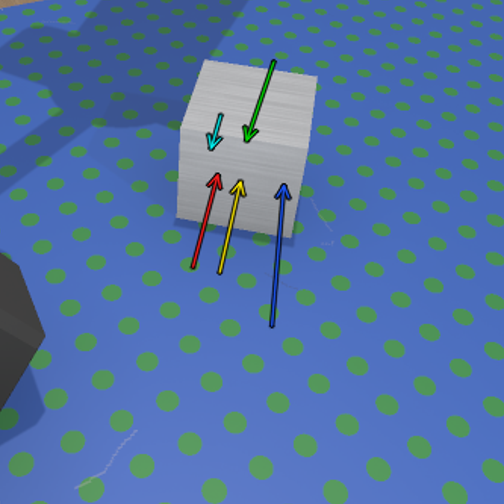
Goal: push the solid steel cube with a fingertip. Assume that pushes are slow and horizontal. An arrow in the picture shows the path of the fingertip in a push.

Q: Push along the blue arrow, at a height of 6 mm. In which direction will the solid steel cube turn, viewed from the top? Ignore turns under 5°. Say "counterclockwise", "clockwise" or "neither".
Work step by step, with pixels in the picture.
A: The push goes from (271, 326) to (283, 185).
In the picture, it goes mostly up.
The center of mass is at (246, 147). Projected to the push's height, it's at (243, 178).
The push's line passes right of the center of mass.
Pushing up, right of the center of mass, turns it counterclockwise.
Answer: counterclockwise
